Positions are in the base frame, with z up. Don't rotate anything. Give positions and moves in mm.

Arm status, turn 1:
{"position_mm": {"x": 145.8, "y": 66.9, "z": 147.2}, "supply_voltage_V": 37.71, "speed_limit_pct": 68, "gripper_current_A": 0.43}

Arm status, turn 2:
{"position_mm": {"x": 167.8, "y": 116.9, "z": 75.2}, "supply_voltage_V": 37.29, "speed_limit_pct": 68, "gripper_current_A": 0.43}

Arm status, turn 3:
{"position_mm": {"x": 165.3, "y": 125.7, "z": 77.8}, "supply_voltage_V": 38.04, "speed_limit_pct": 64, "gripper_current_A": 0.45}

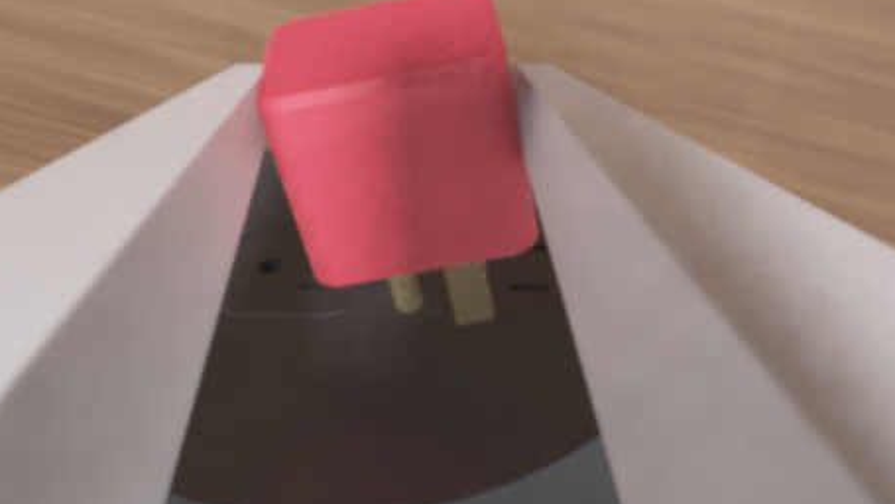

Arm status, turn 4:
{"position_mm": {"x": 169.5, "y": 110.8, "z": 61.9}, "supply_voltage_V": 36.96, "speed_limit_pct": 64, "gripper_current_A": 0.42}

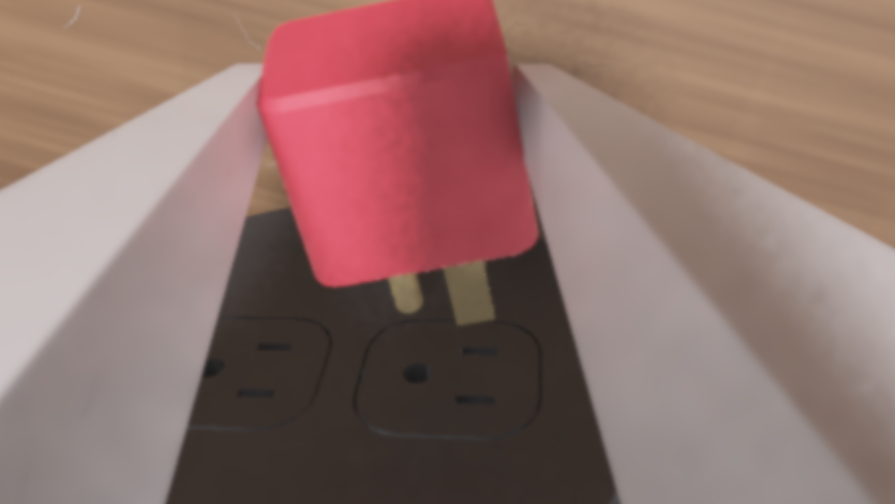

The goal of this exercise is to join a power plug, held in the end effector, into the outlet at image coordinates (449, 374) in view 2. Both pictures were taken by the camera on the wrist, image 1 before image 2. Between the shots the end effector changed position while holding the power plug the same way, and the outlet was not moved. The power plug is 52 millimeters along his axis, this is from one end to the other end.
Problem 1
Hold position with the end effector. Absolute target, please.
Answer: {"x": 169.5, "y": 110.8, "z": 61.9}

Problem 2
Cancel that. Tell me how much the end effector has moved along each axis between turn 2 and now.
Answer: {"x": 1.7, "y": -6.1, "z": -13.3}
